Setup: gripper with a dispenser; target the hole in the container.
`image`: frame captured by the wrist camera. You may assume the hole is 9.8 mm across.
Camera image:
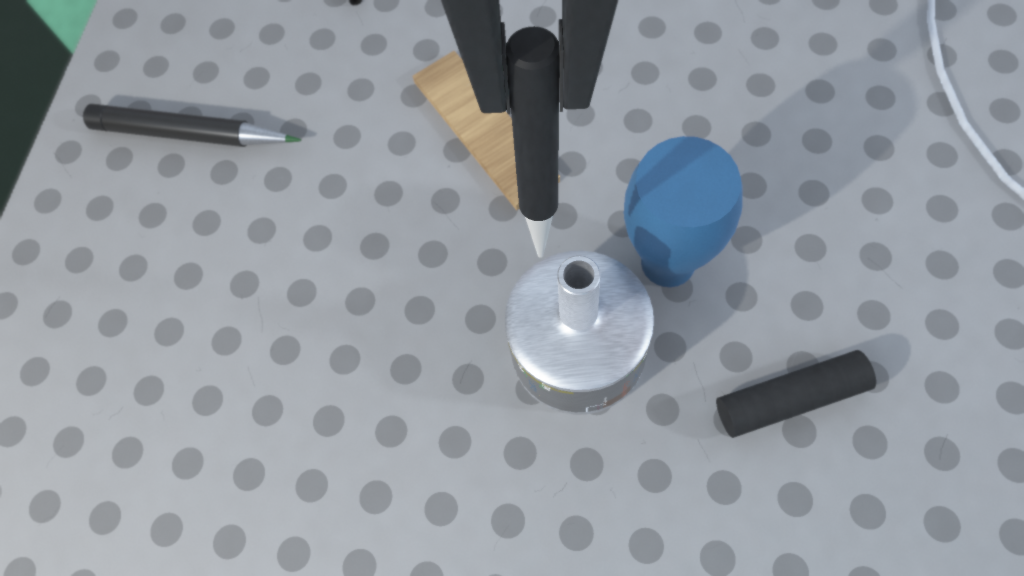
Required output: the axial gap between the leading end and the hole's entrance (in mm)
3.7 mm
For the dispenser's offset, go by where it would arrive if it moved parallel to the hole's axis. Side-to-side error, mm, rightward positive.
-11.6 mm
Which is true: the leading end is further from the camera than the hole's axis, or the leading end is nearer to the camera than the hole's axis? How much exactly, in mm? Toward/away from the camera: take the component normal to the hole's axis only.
Further, 5.8 mm
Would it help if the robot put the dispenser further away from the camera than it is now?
No
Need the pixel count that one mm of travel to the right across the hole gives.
3.2
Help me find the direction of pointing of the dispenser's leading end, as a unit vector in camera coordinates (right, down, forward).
[0.05, 0.38, 0.92]
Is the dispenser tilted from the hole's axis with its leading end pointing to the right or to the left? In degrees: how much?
Left, 1 degree
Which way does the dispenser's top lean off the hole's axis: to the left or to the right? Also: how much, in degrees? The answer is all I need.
Right, 1 degree
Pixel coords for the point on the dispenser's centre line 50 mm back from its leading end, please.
[537, 171]
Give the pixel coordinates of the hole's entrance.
[578, 274]
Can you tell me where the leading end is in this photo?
[540, 254]
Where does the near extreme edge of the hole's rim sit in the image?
[579, 289]
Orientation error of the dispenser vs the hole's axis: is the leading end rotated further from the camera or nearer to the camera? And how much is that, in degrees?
Nearer, 1 degree
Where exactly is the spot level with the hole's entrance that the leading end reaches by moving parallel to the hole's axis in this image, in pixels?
[541, 259]
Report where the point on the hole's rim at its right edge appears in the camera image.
[594, 273]
